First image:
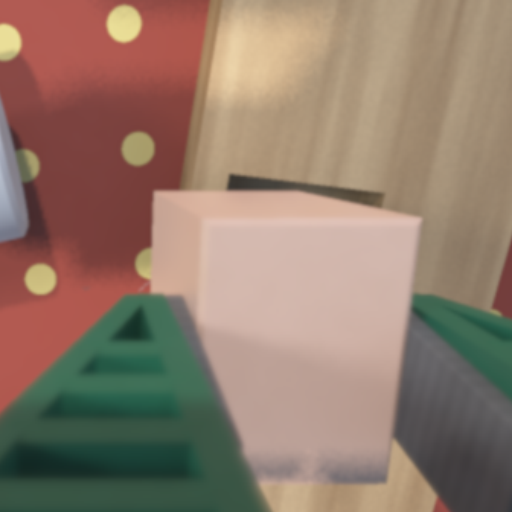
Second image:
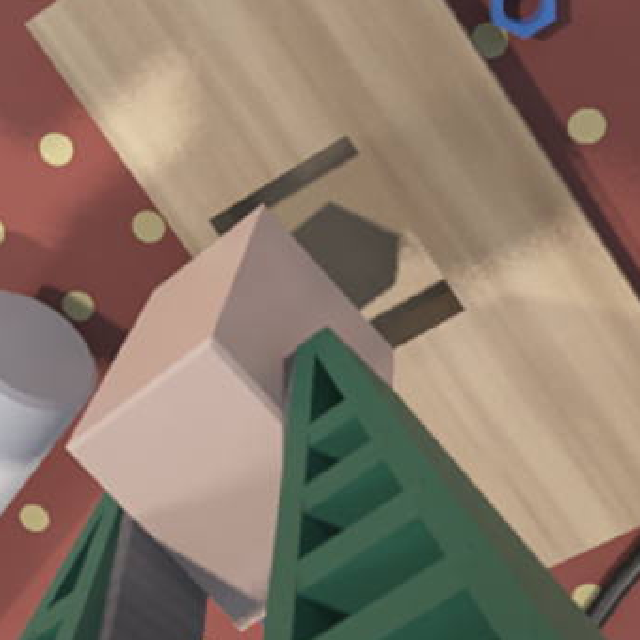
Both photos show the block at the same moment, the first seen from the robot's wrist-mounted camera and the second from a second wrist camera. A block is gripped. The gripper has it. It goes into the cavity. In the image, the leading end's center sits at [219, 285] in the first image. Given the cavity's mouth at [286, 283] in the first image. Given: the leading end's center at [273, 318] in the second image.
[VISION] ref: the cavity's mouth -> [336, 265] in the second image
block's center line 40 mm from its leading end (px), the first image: [286, 346]
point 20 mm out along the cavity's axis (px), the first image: [324, 307]
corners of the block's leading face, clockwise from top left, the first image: [157, 195], [293, 195], [278, 369], [151, 370]
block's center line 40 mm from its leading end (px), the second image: [233, 463]
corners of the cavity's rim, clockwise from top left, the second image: [207, 220], [346, 134], [466, 310], [326, 386]
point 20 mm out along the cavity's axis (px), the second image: [327, 320]
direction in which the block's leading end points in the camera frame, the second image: [0.13, -0.24, 0.96]
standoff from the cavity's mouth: 4.1 mm
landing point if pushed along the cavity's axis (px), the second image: [276, 307]
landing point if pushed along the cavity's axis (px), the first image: [215, 281]

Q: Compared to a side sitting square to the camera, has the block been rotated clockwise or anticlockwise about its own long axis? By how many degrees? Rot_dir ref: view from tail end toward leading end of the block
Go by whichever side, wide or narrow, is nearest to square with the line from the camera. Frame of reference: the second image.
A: clockwise, 35°

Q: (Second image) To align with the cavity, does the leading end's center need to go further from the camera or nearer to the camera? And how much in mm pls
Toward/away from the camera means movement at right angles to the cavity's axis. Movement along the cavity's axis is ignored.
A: nearer, 10.0 mm

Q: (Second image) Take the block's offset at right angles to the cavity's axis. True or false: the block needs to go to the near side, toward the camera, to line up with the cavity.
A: True

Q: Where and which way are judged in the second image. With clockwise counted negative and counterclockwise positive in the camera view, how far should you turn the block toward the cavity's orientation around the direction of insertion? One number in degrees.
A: -7°

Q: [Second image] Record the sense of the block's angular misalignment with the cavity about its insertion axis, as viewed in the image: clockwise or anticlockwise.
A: anticlockwise

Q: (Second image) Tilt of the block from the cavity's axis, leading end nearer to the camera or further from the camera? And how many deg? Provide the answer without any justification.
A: 0°

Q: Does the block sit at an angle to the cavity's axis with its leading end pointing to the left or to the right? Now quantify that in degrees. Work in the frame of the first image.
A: 0°
